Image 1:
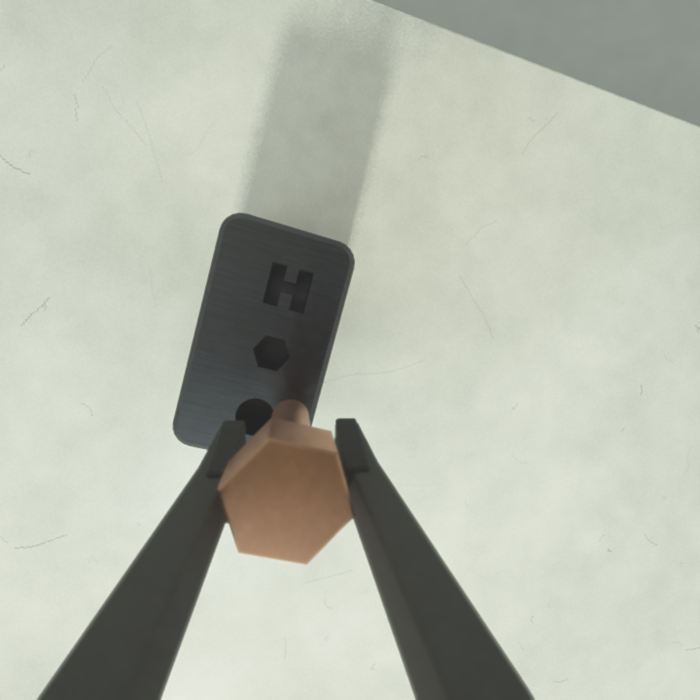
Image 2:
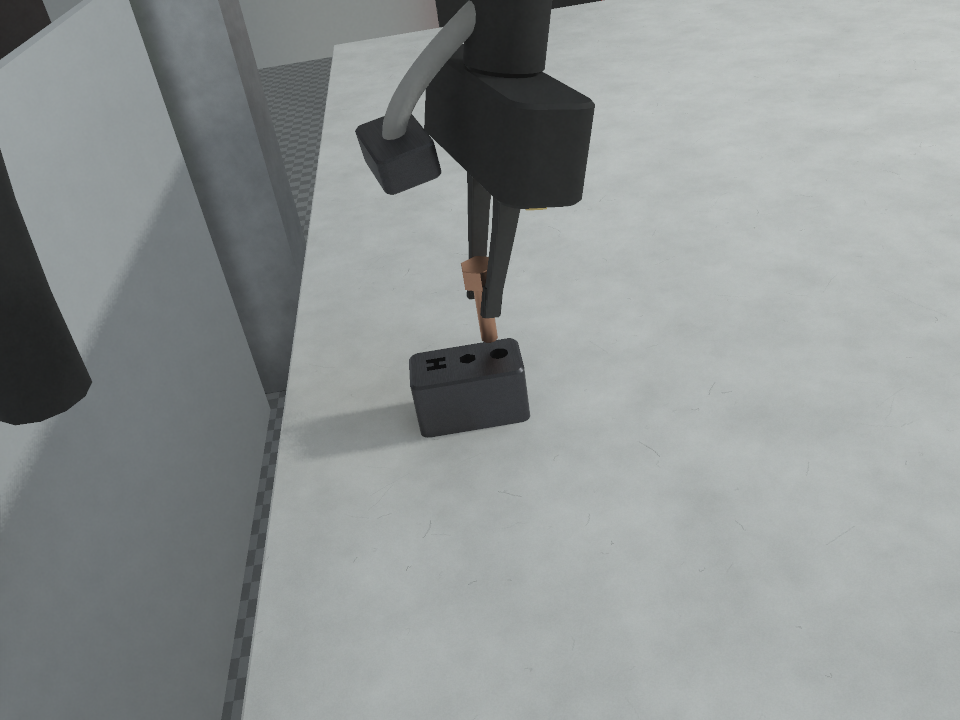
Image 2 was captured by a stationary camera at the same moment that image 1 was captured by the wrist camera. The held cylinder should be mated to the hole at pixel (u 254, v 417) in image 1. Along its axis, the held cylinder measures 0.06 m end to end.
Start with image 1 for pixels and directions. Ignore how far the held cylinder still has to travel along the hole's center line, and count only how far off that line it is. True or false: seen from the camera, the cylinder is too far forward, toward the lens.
True
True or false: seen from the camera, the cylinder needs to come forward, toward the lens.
False
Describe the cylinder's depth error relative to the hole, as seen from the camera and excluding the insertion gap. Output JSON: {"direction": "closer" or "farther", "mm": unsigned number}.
{"direction": "closer", "mm": 3.7}
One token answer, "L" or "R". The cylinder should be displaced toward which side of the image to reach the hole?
L
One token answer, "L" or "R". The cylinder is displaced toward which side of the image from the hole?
R
